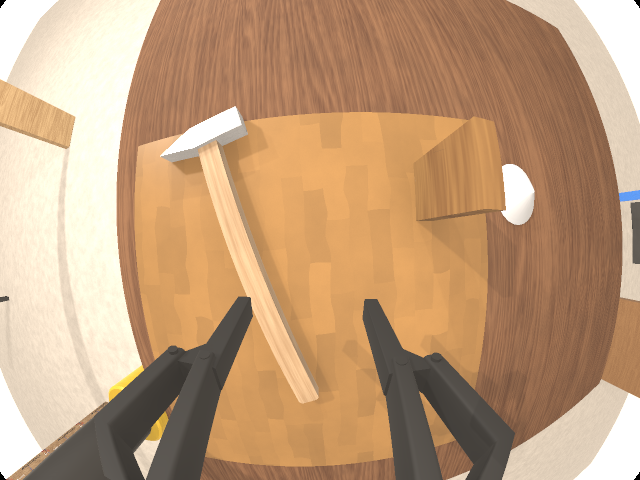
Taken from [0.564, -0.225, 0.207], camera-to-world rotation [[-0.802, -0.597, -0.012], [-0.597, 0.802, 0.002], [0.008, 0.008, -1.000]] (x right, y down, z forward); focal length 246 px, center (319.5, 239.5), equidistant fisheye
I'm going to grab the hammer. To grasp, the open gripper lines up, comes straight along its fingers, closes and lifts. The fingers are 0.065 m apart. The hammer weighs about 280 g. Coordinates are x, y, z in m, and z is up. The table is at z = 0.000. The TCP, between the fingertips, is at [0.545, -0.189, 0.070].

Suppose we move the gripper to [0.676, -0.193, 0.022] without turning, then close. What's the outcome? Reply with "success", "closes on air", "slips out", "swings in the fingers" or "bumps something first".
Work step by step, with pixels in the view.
Open fingertips: [159, 191] and [223, 187]
Their height above the table: 0.022 m
Way in: clear.
Between the pads: nothing. They close 0.004 m short of it.
Answer: closes on air
